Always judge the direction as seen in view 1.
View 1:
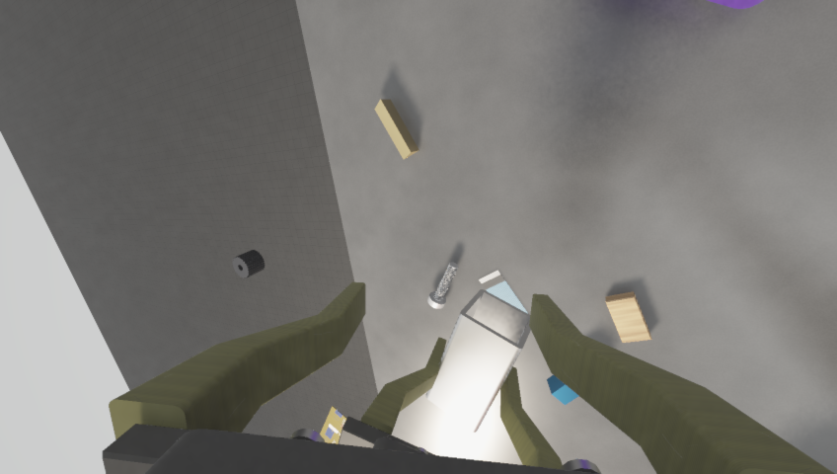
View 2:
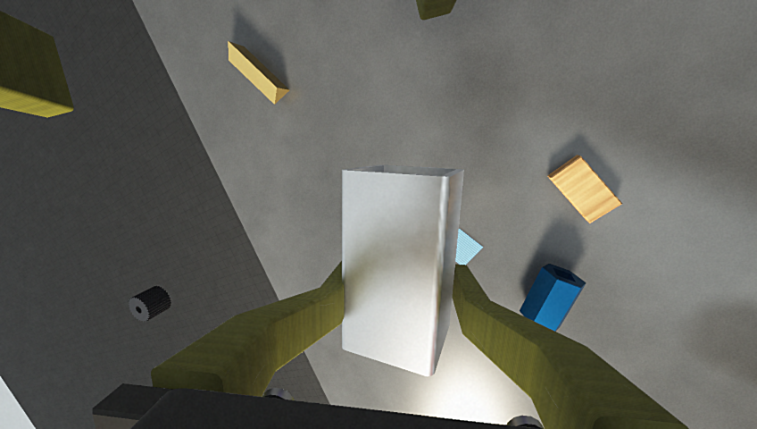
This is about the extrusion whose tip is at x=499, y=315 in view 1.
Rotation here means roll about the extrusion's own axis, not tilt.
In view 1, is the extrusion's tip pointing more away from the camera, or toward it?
Toward
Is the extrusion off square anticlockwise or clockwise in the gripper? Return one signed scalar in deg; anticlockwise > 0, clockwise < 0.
-17
